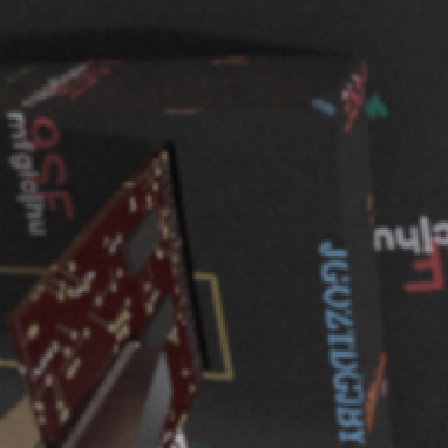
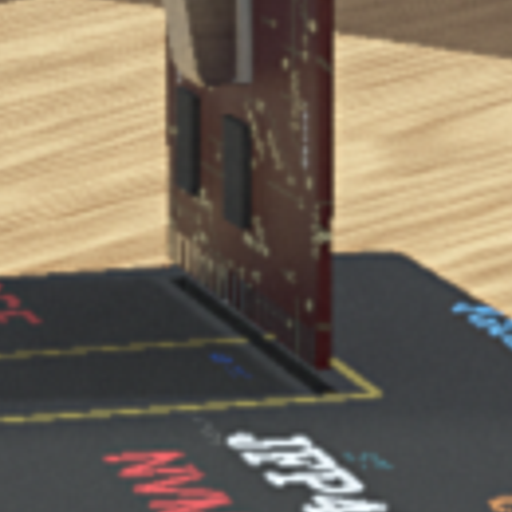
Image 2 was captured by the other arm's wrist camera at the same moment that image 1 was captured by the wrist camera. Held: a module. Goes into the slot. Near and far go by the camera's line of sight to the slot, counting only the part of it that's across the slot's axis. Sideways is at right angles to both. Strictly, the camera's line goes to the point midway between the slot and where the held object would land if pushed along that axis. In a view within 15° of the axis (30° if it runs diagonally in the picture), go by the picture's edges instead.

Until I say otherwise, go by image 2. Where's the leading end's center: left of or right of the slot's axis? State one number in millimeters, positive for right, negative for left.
-0.2
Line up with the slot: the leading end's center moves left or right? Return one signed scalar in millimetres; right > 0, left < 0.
0.2
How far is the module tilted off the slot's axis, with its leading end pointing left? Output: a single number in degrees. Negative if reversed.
0
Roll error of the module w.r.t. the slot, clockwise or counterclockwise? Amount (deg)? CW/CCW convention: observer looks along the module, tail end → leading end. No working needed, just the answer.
0°
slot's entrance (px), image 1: [185, 262]
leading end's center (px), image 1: [180, 269]
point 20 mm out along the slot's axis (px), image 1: [145, 326]
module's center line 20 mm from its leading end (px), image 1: [139, 335]
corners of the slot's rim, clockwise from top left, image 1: [160, 141], [174, 141], [211, 370], [199, 370]
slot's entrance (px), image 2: [246, 331]
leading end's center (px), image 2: [244, 311]
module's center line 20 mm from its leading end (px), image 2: [244, 126]
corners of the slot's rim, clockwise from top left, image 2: [165, 277], [185, 276], [340, 393], [316, 395]
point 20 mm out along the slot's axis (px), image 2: [245, 147]
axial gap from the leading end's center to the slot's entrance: 2.3 mm
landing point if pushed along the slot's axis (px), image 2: [244, 331]
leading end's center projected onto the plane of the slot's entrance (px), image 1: [184, 262]
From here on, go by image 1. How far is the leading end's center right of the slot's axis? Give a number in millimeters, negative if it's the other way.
-0.2
